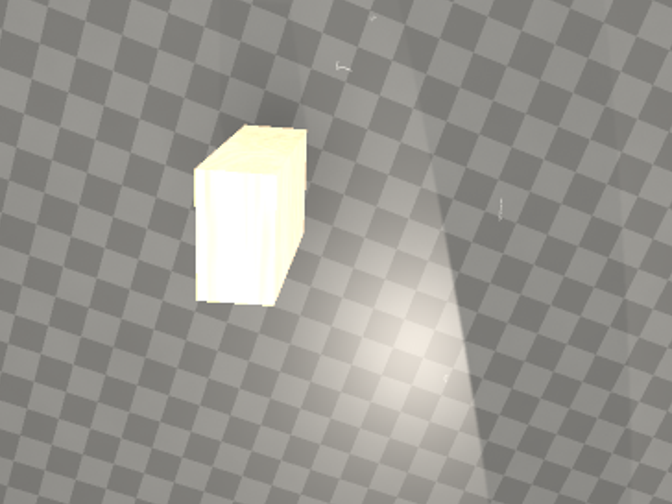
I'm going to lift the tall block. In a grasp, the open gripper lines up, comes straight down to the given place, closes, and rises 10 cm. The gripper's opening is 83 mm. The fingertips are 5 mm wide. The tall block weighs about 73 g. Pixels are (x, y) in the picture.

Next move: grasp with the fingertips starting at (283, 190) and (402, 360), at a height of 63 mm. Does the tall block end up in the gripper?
No.
